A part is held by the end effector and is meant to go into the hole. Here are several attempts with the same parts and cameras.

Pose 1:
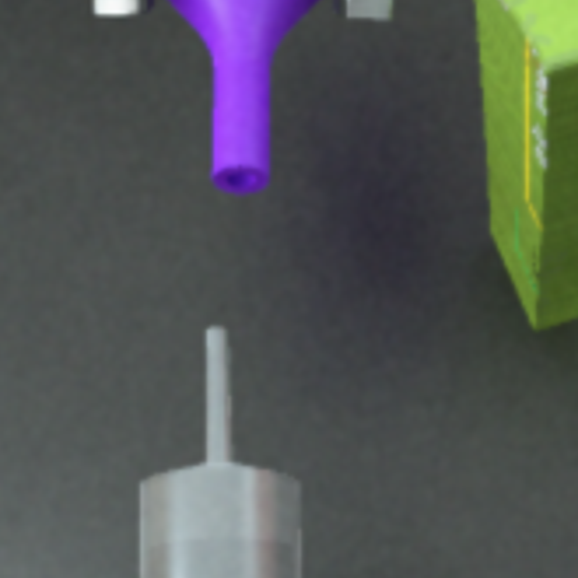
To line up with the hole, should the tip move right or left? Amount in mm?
right, 3.1 mm

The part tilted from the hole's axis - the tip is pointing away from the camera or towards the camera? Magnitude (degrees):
0 degrees

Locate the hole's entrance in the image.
(240, 180)

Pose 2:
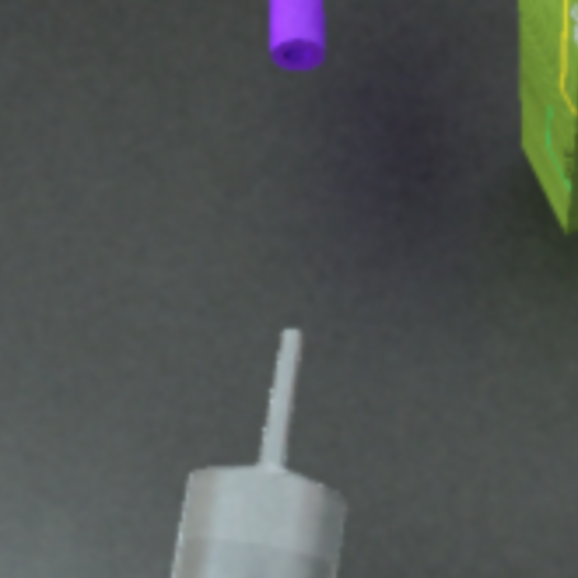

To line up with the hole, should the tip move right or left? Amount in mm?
right, 1.3 mm

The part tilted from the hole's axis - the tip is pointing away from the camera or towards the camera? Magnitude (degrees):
towards, 2 degrees

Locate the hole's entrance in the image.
(298, 55)

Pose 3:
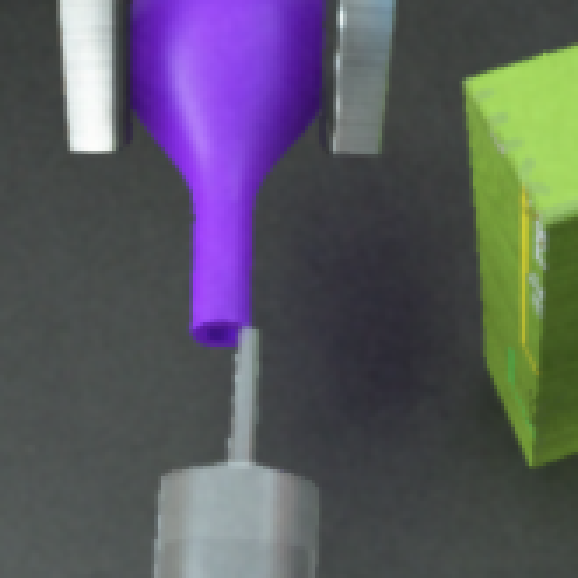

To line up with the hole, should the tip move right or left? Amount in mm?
left, 4.1 mm

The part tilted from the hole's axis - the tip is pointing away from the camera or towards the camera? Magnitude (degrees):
towards, 5 degrees

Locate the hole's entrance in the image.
(221, 334)

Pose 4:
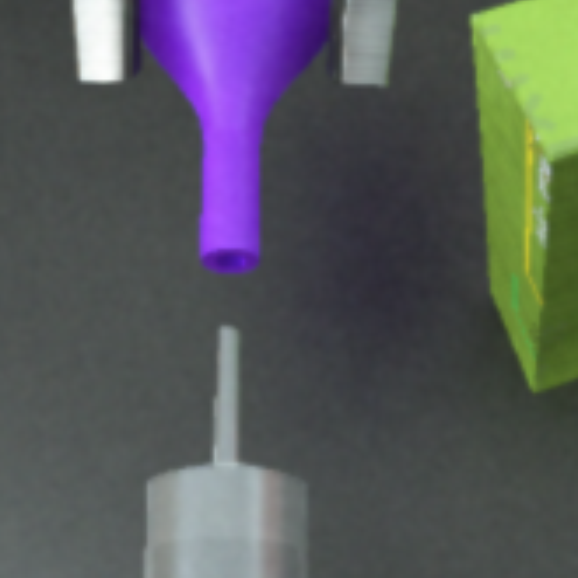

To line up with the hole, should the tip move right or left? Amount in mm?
0.0 mm

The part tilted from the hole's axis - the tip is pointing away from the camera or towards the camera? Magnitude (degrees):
0 degrees

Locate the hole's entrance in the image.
(230, 261)

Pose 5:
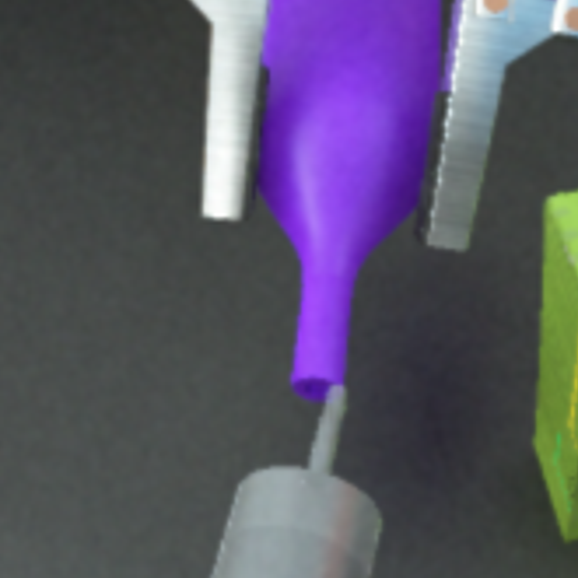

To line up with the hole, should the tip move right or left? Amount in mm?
left, 3.7 mm

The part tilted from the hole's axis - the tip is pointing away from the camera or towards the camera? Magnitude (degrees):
away, 10 degrees

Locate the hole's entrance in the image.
(317, 389)

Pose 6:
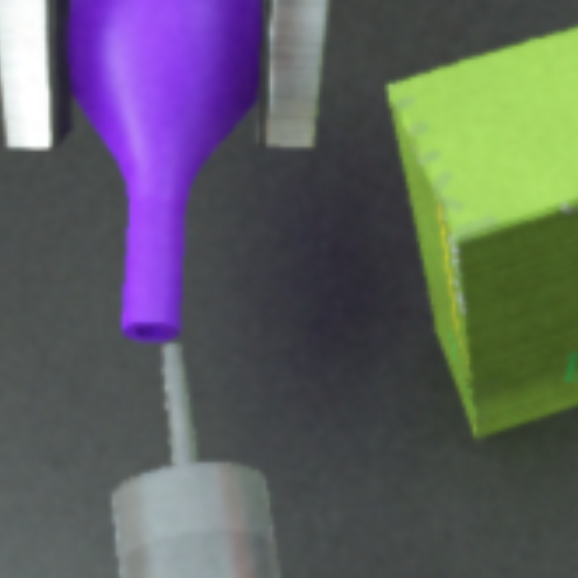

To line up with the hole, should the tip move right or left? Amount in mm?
left, 3.1 mm

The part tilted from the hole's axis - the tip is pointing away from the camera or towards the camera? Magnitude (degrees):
away, 7 degrees

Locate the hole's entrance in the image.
(151, 332)

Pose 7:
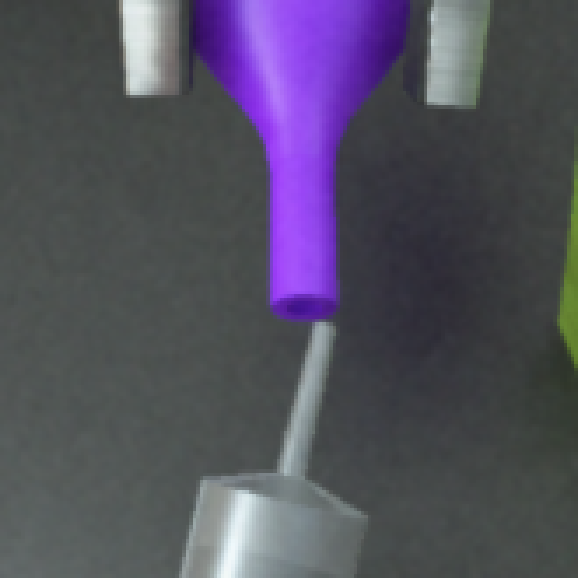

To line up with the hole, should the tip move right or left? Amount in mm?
left, 2.7 mm

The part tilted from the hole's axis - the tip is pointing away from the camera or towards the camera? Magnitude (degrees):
towards, 14 degrees

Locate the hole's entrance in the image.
(304, 308)
